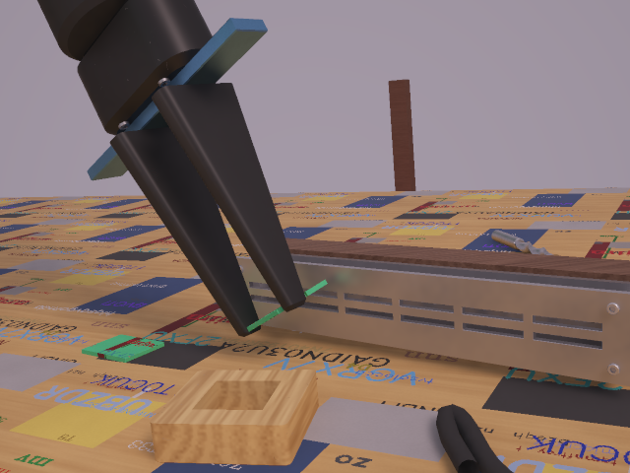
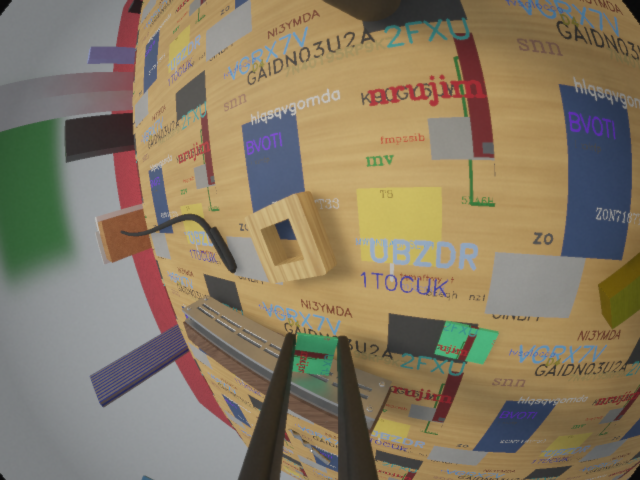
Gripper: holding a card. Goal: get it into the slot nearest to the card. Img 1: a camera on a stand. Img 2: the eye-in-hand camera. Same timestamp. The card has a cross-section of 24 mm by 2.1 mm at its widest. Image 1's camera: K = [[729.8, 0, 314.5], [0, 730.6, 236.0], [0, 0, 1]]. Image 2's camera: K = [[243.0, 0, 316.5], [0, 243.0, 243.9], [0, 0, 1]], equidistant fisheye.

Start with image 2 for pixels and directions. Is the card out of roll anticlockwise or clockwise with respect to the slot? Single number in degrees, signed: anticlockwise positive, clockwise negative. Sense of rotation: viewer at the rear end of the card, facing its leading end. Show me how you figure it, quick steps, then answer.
Across its leading end, its midline runs from [292, 370] to [328, 374]
Matched to the slot, that would run from [295, 364] to [326, 380]
So it's rolled about 29° anticlockwise
Answer: 29
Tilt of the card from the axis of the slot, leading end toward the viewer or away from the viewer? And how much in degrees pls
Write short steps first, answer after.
If it were straight, the card would be seen about 38° from end-on
It's seen about 45° from end-on
Its rear end leans 45 - 38 = 7° away from the viewer, so its leading end points toward the viewer
Answer: 7° toward
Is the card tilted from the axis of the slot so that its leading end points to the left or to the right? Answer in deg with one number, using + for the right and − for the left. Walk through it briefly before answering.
Leading end at [310, 372]
30 mm back along its center line: [317, 338]
If it were straight, that would be at [311, 341]
The difference has a component of 6.1 px to the right
At about 1.71 px/mm, that's 6.1 / 1.71 = 3.6 mm
Its rear end leans asin(3.6 / 30) = 7° that way, so its leading end points to the left
Answer: -7
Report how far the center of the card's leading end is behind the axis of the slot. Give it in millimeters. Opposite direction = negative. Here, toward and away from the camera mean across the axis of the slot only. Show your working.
Image 2: leading end at [310, 372], slot at [311, 373]
Image 1: leading end at [310, 290], slot at [314, 292]
Let g be the gap along the axis, d the offset away from image 2's camera, and s the offset to the right in image 2
s ≈ -0.7 mm
In image 2 it looks 0.6 mm out along the axis: 0.61 g + 0.79 d = 0.6
In image 1 it looks -1.4 mm across the axis (down is positive): 0.99 d + 0.13 s = -1.4
Solving: g = 2.7 mm, d = -1.3 mm
Answer: -1.3
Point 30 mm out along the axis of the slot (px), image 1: [270, 310]
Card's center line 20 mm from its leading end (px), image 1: [281, 309]
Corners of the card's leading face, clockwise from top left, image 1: [294, 297], [325, 279], [327, 283], [297, 301]
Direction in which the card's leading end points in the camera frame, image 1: [0.63, -0.34, 0.70]
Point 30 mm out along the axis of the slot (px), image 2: [312, 343]
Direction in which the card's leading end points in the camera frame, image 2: [-0.15, 0.95, 0.26]
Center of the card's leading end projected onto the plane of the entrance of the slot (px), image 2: [310, 375]
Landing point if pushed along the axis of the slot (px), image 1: [314, 289]
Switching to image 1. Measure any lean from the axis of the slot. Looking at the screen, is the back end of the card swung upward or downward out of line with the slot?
downward
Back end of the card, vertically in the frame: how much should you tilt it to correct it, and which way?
7°, up
